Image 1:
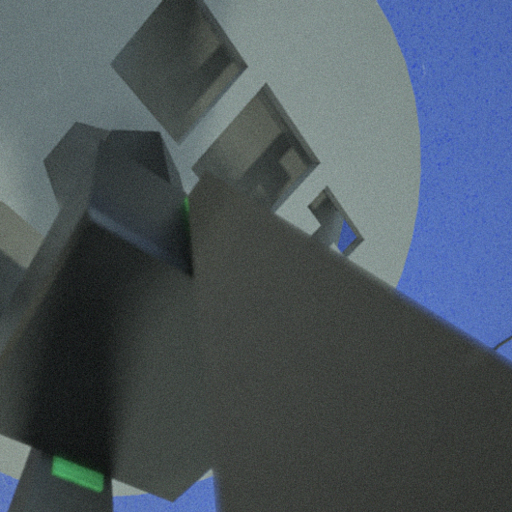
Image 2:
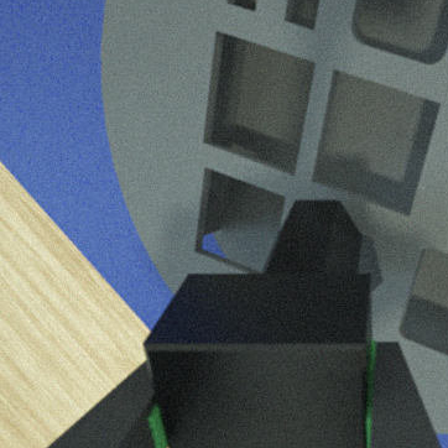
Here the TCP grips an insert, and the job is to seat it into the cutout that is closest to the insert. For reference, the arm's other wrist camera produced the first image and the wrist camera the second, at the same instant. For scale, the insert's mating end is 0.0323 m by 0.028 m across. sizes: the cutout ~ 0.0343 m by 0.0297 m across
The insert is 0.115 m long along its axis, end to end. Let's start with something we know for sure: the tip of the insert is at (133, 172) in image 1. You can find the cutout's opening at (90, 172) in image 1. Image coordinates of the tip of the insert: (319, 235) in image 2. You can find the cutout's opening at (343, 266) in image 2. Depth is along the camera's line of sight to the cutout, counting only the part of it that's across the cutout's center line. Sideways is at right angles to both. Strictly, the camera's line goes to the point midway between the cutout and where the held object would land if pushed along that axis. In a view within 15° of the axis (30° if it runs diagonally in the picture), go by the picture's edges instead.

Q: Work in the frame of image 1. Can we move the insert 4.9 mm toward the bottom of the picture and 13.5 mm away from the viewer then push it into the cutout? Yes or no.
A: No. That move goes the wrong way. Tilt the insert's back end 17° toward the top of the picture and 12° away from the viewer, pivoting on its leading end. Twist it 14° clockwise, as seen from its back end. Move the insert 4.9 mm toward the bottom of the picture and 13.5 mm toward the viewer. Then guide it straight in.
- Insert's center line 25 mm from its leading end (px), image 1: (134, 197)
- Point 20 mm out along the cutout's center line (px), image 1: (105, 178)
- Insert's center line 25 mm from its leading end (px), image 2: (312, 263)
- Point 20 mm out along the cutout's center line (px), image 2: (321, 280)
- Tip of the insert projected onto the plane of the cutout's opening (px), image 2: (325, 232)
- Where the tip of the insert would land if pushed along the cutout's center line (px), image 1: (129, 171)
